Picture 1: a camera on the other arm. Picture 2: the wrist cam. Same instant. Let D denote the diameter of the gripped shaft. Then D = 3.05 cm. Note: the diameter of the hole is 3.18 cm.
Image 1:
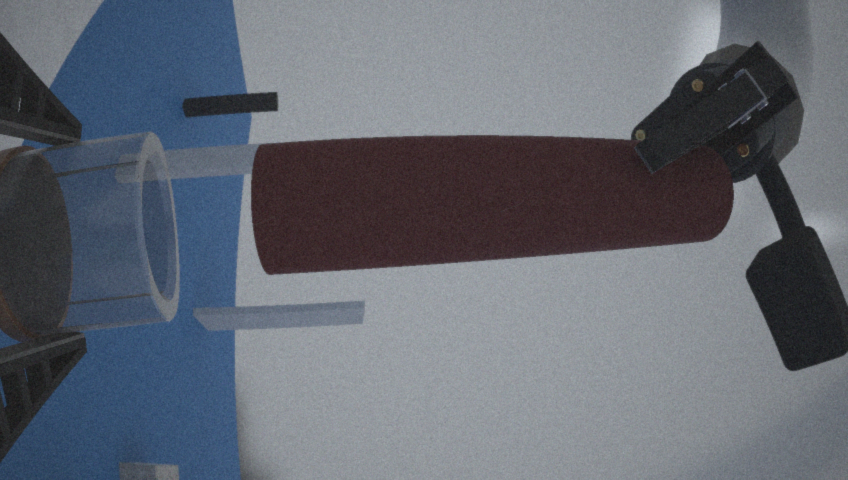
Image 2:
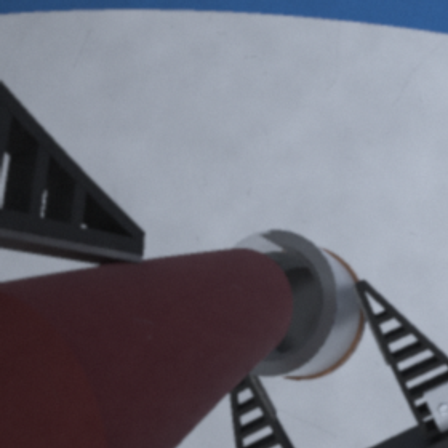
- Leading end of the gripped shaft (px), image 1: (266, 209)
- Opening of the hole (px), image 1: (161, 226)
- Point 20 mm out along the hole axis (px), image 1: (240, 217)
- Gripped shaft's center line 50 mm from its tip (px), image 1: (476, 198)
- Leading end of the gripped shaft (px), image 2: (239, 305)
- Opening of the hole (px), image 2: (269, 302)
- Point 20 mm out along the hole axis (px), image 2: (246, 295)
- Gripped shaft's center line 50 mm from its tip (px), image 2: (184, 332)
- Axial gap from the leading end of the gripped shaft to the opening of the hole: 26.3 mm
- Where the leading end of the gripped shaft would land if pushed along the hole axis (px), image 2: (270, 313)
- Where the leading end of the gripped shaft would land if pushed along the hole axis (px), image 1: (157, 221)

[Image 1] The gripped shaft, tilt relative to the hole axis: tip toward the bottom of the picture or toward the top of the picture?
Up

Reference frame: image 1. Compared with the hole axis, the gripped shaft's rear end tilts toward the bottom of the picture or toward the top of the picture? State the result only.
Down

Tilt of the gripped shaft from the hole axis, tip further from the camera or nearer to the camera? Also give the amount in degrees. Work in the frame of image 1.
Further, 13.8°

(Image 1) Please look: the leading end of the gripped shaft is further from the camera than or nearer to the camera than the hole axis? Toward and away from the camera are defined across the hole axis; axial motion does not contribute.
Nearer

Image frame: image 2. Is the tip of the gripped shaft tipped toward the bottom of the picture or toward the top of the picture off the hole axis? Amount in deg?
Up, 8.9°

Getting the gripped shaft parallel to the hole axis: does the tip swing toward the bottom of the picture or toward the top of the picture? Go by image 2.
Down
